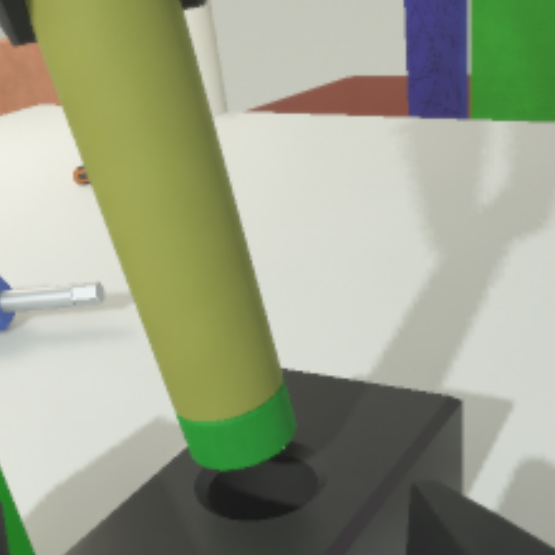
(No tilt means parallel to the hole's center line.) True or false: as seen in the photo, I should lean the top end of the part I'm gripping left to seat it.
False
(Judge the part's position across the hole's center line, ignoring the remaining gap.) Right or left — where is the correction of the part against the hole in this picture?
Right
